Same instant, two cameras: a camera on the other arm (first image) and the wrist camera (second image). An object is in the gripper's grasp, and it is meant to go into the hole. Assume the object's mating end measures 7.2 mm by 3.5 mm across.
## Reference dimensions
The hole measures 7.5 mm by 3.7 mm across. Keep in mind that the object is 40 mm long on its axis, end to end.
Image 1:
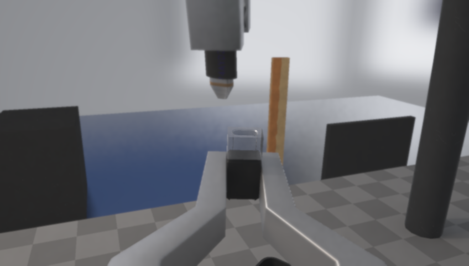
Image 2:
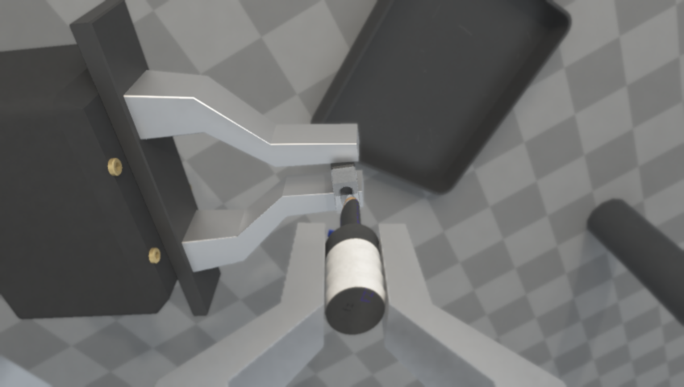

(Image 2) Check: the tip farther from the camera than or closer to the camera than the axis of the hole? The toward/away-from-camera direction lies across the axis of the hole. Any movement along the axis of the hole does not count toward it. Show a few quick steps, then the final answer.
Image 2: tip at (348, 199), hole at (346, 197)
Image 1: tip at (222, 98), hole at (245, 132)
Let g be the gap along the axis, d the offset away from image 2's camera, and s the offset to the right in image 2
s ≈ 0.5 mm
In image 2 it looks 0.5 mm out along the axis: 0.59 g + 0.81 d = 0.5
In image 1 it looks 9.7 mm out along the axis: 0.9 g + 0.03 d + 0.44 s = 9.7
Solving: g = 10.8 mm, d = -7.2 mm
Answer: closer

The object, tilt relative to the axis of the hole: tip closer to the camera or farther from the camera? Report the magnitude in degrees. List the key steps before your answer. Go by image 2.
Tip at (348, 199)
30 mm back along its center line: (353, 276)
If it were straight, that would be at (359, 281)
The difference has a component of 5.4 px closer to the camera
At about 3.3 px/mm, that's 5.4 / 3.3 = 1.6 mm
Its rear end leans asin(1.6 / 30) = 3° that way, so its tip points farther from the camera
Answer: farther, 3°

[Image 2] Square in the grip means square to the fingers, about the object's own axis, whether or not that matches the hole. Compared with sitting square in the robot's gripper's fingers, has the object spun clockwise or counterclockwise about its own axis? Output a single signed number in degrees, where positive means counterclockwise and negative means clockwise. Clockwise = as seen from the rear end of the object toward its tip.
-14

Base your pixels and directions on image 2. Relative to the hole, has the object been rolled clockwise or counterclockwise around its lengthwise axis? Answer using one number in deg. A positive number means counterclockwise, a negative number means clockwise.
-22

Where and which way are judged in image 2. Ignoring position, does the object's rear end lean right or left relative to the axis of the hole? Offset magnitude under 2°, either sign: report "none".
left

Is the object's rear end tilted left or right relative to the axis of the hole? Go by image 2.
left

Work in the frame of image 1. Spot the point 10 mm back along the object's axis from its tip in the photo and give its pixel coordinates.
(220, 65)

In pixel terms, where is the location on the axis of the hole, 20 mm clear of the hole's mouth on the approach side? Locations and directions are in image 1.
(248, 68)

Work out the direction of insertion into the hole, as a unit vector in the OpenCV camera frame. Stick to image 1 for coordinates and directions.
[-0.03, 0.89, 0.45]

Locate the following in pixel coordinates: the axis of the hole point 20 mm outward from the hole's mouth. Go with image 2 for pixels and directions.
(352, 243)

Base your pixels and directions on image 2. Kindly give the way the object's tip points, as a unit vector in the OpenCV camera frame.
[-0.02, -0.54, 0.84]

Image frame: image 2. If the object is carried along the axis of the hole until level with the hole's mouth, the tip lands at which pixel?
(345, 176)

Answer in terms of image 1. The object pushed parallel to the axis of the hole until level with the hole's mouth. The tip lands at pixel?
(221, 130)

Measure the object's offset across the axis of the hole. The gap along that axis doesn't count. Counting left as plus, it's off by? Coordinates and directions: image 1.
7.3 mm
